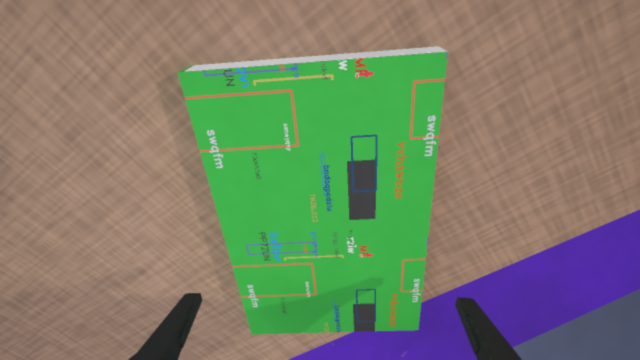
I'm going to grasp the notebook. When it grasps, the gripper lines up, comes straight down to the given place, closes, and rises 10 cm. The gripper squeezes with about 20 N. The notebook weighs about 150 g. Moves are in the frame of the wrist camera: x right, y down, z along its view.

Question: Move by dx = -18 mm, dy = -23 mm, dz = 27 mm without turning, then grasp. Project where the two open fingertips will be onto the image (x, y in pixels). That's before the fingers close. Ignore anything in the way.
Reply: [186, 231] and [397, 234]

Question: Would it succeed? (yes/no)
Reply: no
